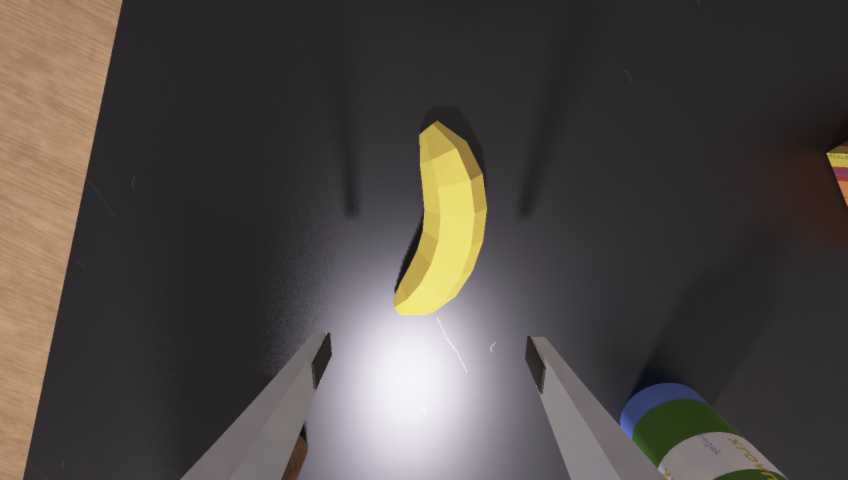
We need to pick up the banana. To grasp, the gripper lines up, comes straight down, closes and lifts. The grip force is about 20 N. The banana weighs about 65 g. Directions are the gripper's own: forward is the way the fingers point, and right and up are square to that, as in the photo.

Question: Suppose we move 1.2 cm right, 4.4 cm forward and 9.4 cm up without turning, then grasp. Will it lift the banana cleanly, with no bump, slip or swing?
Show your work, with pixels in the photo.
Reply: Open fingertips: (365, 135) and (543, 136)
Their height above the table: 1.8 cm
Way in: clear.
The fingers overlap it by 0.6 cm from their tips.
They meet a corner or a slope.
That's too steep for friction to hold.
Answer: No
